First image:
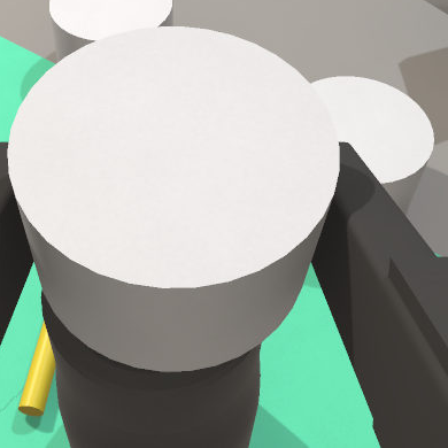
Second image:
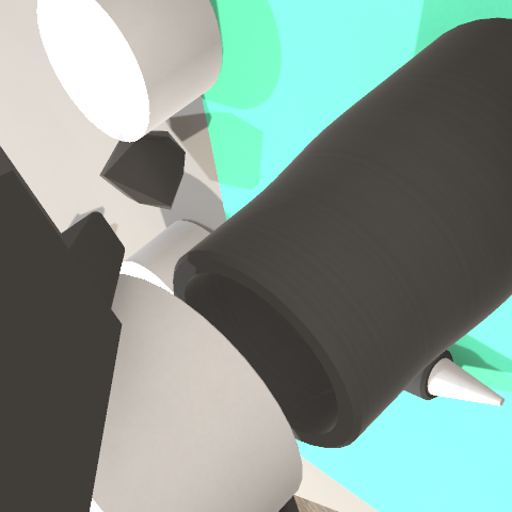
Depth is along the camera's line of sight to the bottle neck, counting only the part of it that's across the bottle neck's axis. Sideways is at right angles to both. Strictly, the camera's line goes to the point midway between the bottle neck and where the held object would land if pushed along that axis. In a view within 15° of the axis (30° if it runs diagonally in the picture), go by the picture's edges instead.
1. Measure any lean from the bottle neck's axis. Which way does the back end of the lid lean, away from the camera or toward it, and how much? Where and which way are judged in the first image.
Toward the camera, 4 degrees.

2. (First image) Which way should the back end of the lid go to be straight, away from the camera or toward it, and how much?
Away from the camera, 4 degrees.

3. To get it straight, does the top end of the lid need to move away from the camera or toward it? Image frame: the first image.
Away

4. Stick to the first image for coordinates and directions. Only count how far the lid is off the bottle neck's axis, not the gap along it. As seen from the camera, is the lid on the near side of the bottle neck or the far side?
far

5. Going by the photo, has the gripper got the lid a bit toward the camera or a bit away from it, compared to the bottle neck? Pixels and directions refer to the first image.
A bit away from the camera, 1.0 mm.

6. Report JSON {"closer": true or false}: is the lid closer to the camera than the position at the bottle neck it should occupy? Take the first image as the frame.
{"closer": false}

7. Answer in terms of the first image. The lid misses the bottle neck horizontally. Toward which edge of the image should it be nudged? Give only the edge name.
left

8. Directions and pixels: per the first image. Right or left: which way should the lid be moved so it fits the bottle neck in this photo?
left

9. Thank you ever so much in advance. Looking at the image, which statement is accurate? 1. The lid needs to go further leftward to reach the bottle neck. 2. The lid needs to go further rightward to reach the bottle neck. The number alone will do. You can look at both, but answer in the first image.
1
